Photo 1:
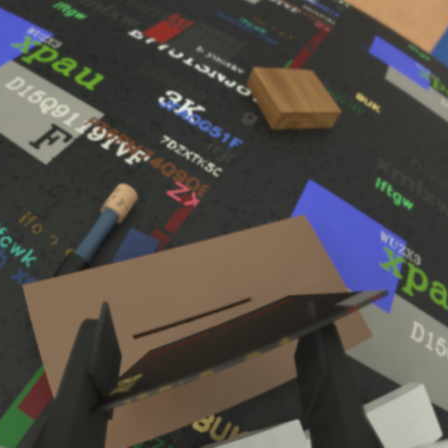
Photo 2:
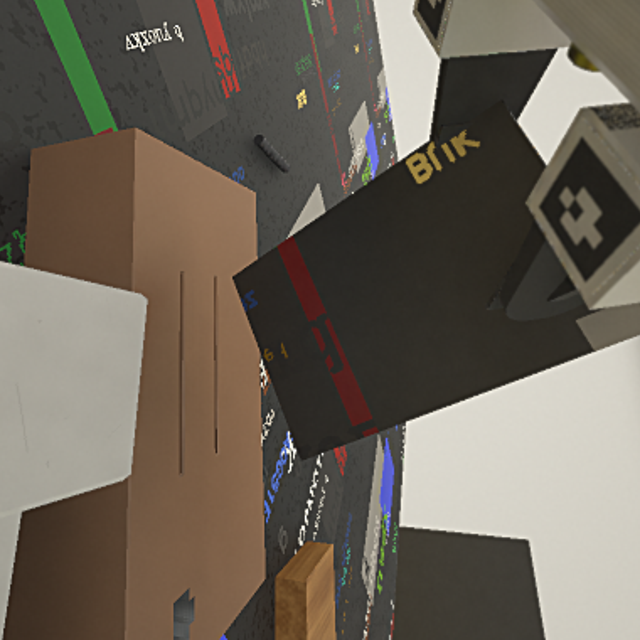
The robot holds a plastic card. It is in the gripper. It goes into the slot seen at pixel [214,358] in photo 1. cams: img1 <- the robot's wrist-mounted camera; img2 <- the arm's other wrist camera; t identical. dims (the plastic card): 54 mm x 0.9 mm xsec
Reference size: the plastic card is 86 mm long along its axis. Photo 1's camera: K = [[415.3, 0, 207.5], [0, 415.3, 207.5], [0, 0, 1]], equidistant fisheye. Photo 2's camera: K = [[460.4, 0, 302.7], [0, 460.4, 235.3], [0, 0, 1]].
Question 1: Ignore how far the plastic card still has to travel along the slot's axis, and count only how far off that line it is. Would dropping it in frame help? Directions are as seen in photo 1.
Yes

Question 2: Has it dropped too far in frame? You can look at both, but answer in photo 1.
No

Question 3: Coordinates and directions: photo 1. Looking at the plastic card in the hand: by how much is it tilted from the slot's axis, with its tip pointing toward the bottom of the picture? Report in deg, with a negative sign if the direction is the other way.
-23

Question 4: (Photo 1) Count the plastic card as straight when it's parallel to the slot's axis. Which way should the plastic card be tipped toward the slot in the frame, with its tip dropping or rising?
dropping

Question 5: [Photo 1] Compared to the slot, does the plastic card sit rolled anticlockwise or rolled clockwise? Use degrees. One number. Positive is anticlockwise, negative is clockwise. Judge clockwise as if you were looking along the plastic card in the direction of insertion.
1

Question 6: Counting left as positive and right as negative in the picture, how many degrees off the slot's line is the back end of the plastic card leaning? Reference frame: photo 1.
14°

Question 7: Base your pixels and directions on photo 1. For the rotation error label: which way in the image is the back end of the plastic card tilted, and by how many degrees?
Left, 14°

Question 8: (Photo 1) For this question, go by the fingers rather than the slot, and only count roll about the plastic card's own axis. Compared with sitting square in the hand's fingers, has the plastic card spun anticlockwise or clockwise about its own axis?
Anticlockwise
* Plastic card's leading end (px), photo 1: (220, 324)
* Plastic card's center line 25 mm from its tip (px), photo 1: (222, 330)
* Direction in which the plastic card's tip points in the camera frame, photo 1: [0.00, 0.21, 0.98]
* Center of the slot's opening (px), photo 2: (182, 370)
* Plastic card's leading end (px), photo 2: (264, 362)
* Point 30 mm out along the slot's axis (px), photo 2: (281, 369)
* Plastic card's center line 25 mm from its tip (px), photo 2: (332, 326)
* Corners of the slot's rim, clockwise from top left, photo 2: (181, 275), (184, 276), (183, 470), (180, 472)
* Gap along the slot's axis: 21.9 mm
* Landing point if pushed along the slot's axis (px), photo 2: (197, 363)
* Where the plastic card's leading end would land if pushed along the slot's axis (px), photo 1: (204, 342)

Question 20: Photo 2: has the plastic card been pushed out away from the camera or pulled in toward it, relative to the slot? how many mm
pushed out away from the camera, 7.6 mm

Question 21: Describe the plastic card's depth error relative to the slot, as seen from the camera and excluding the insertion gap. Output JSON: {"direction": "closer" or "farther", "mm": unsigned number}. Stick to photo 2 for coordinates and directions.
{"direction": "farther", "mm": 7.6}
